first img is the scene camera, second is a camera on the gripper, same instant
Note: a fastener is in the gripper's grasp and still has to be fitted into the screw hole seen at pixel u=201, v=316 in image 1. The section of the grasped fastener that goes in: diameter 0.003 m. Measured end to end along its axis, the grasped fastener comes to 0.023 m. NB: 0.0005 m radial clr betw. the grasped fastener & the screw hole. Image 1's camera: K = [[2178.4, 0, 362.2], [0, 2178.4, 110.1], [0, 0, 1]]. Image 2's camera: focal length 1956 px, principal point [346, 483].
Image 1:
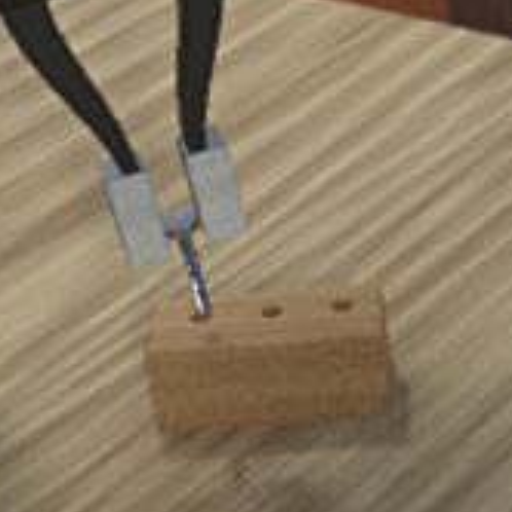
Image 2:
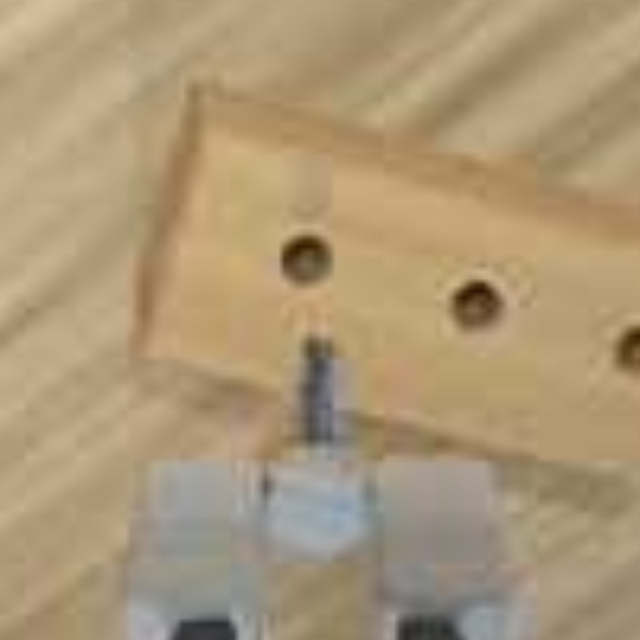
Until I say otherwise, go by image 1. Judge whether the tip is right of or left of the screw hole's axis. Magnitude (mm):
right, 1.1 mm

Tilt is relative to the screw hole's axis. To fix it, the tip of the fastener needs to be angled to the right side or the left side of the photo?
It needs to be angled to the left side.

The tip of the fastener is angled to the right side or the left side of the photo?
It is angled to the right side.

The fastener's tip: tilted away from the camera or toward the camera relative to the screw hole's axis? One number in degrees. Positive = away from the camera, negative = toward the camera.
9

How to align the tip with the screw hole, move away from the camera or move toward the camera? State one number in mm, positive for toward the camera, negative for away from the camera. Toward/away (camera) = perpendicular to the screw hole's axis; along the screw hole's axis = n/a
-5.6

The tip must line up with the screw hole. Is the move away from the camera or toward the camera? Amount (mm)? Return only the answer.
away, 5.6 mm
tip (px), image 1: [205, 308]
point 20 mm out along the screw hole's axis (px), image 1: [186, 230]
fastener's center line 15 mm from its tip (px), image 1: [188, 251]
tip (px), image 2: [317, 351]
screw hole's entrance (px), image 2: [306, 261]
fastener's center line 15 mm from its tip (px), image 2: [316, 448]
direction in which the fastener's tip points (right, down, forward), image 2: [-0.01, -0.51, 0.86]
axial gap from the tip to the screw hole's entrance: 5.1 mm
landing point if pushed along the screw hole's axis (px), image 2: [310, 331]
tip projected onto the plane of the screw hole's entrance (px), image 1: [208, 330]

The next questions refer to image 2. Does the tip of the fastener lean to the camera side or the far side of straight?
It leans to the camera side, by 6°.

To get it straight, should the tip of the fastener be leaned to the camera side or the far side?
Lean it 6° to the far side.

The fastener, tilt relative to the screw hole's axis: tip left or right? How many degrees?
right, 9 degrees

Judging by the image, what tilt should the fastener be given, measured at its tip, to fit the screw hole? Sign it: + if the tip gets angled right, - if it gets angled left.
-9°
